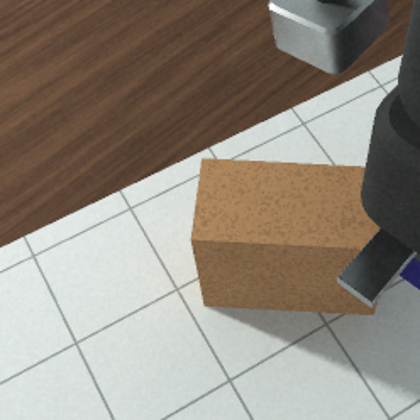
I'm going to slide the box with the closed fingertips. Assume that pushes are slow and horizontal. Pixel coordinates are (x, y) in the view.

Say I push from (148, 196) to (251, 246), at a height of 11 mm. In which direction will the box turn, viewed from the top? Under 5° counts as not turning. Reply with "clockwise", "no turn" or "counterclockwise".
no turn
